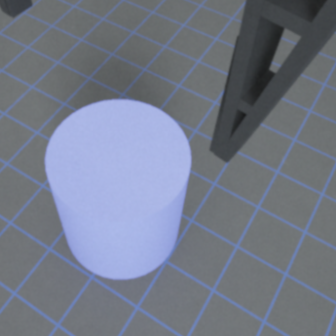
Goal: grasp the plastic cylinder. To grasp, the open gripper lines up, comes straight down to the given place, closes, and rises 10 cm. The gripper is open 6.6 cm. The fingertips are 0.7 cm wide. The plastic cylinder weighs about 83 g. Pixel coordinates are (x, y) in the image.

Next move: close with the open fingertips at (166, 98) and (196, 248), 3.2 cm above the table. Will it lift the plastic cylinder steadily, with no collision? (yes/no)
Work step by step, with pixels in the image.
Way in: clear.
The fingers overlap it by 2.1 cm from their tips.
They only catch its edge, so the first finger pushes it aside.
Answer: no
